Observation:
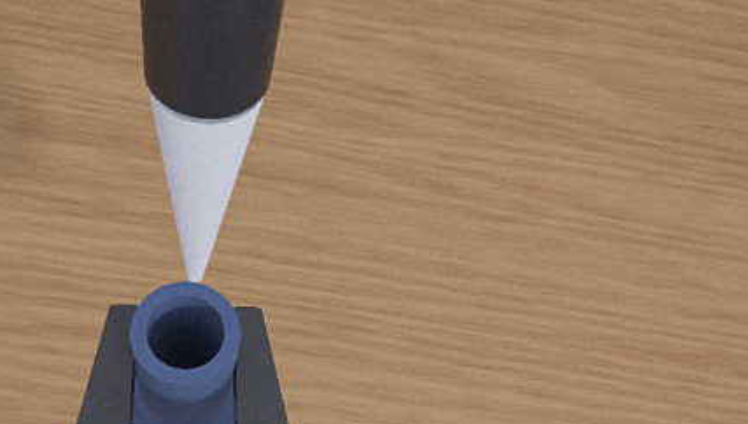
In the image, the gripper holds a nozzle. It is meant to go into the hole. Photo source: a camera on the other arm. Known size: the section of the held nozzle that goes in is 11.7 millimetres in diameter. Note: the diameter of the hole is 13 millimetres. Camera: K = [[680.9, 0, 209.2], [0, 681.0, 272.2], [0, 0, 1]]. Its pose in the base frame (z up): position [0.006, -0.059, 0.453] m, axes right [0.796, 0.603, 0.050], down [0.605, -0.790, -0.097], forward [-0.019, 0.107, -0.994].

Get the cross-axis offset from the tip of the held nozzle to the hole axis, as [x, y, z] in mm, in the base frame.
[1.2, -3.8, 1.4]
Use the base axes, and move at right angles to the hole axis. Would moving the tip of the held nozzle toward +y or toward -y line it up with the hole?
-y
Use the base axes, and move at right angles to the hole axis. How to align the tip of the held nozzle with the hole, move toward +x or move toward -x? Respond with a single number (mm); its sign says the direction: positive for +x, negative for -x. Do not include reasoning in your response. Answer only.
+1.2
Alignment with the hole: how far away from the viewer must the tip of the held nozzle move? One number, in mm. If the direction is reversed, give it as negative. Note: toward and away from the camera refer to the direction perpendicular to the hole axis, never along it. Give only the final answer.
-4.0
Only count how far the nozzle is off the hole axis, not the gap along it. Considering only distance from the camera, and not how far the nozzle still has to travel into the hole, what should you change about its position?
Move it closer to the camera
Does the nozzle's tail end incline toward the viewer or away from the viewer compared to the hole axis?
away
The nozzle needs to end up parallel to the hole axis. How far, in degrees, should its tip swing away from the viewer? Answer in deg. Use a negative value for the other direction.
+2
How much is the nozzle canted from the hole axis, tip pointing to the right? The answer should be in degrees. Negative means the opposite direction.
0
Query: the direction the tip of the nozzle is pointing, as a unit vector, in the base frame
[0.23, -0.31, -0.92]
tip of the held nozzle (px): [194, 275]
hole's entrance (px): [185, 331]
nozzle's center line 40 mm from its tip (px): [206, 85]
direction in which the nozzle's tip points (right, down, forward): [-0.05, 0.47, 0.88]
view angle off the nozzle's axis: 28°
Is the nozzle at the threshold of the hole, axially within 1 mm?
no
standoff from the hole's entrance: 13.2 mm
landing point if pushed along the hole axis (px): [193, 309]
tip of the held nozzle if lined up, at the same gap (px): [186, 299]
